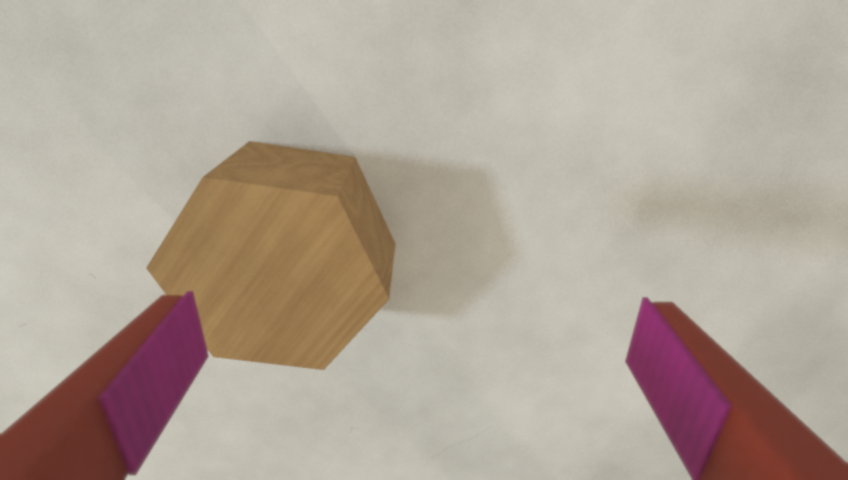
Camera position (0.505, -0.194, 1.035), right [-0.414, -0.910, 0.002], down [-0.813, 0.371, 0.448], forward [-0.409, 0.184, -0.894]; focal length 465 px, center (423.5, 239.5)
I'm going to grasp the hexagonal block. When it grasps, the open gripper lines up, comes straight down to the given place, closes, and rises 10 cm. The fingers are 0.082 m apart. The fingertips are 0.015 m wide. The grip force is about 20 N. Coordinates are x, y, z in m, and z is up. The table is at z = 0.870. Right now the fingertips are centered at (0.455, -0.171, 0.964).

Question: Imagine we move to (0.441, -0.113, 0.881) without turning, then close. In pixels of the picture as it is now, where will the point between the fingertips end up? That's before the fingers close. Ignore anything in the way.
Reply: (300, 271)

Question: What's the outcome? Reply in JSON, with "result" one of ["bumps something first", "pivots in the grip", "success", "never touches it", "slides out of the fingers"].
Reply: {"result": "success"}
